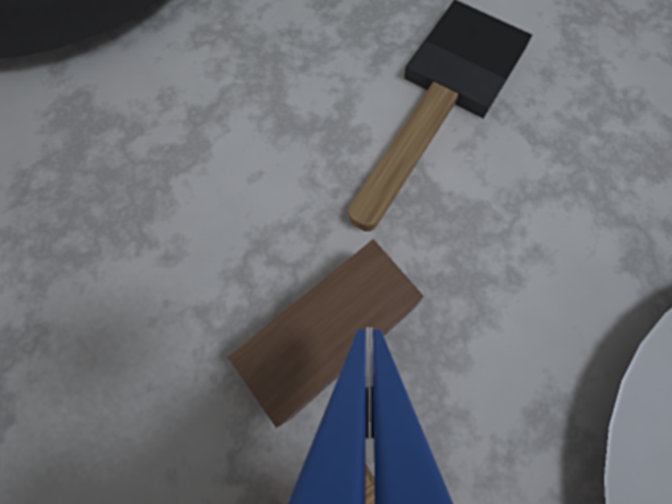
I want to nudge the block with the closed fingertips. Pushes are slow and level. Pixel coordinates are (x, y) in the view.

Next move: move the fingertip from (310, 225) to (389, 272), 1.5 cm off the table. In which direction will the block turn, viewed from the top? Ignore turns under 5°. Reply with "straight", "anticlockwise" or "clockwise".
clockwise
